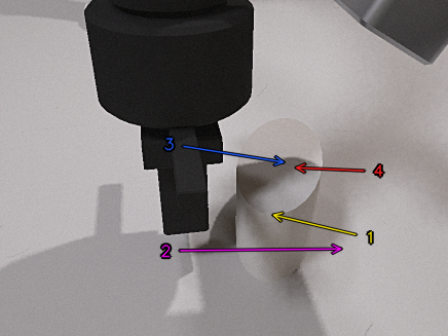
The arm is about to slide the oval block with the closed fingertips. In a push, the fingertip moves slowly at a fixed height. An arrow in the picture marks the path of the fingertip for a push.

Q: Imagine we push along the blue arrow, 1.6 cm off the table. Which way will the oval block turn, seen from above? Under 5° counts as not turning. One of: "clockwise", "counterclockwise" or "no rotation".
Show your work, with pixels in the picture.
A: The push goes from (183, 146) to (283, 162).
In the picture, it goes mostly right.
The center of mass is at (278, 192). Projected to the push's height, it's at (277, 197).
The push's line passes above the center of mass.
Pushing right, above the center of mass, turns it clockwise.
Answer: clockwise
